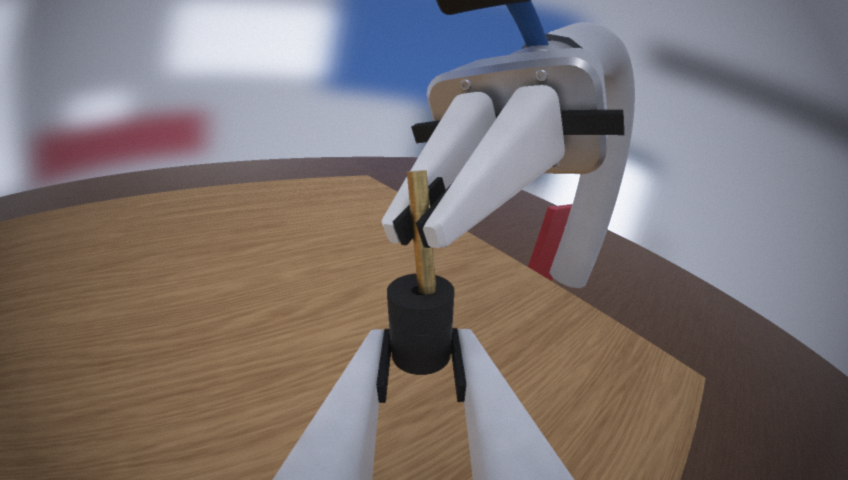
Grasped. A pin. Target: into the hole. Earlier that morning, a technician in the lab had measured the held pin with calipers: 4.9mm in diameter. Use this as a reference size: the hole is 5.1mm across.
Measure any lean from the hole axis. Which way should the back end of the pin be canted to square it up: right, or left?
It should be canted right.
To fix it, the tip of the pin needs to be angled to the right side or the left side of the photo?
It needs to be angled to the left side.
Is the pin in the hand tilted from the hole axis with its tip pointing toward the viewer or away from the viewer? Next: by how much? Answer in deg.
8° toward
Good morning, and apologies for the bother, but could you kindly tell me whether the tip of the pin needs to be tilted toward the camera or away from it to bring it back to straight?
Away
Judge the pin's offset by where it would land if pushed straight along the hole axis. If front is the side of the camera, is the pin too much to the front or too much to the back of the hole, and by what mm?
Too much to the front, 1.2 mm.
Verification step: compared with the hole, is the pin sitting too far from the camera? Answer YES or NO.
NO
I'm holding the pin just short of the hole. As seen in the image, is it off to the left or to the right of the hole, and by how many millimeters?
To the right, 1.8 mm
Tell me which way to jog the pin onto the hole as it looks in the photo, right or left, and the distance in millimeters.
Left, 1.8 millimeters
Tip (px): [427, 290]
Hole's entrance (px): [420, 289]
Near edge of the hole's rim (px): [420, 294]
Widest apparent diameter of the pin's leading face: 18 px
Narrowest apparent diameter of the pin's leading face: 8 px
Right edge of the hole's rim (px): [430, 289]
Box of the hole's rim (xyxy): [411, 284, 429, 294]
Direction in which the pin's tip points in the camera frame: [0.09, 0.96, 0.27]
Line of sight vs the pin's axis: 65°
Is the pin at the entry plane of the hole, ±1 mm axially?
Yes
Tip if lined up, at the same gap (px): [420, 288]
